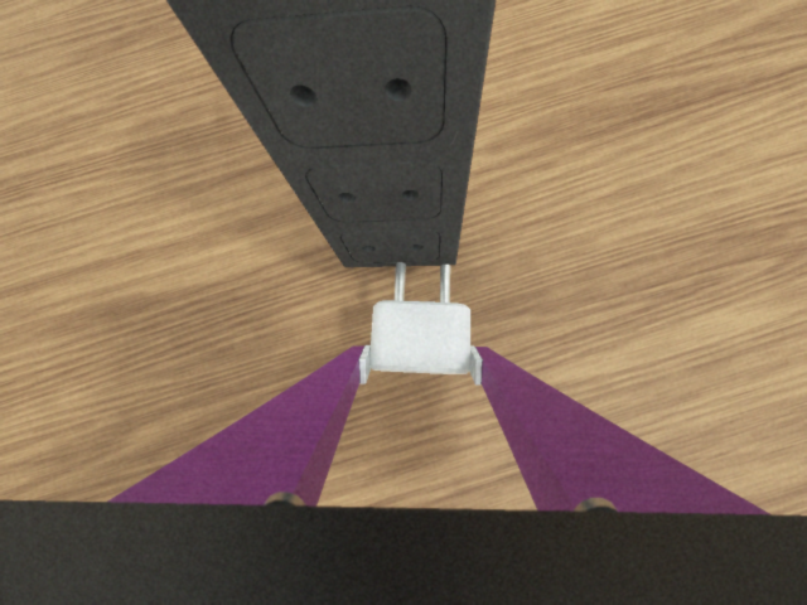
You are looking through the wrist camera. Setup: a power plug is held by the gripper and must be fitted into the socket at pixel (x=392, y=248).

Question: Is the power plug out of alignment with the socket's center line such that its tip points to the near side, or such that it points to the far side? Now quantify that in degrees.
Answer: Near side, 2 degrees

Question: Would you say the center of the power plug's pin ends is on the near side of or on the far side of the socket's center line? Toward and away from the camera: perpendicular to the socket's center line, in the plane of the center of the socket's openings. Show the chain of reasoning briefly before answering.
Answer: Tip at [423, 264], socket at [392, 248]
Gap along the axis ≈ 1.5 mm
Pushed straight in, it lands at [423, 261]
Its miss has a component of 12.8 px to the far side
Scale that way ≈ 0.98 px/mm
Offset = 12.8 / 0.98 = 13.1 mm
Final answer: Far side
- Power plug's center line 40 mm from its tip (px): [419, 358]
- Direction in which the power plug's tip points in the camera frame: [0.05, -0.97, 0.24]
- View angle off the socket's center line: 65 degrees
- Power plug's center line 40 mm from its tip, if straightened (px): [423, 358]
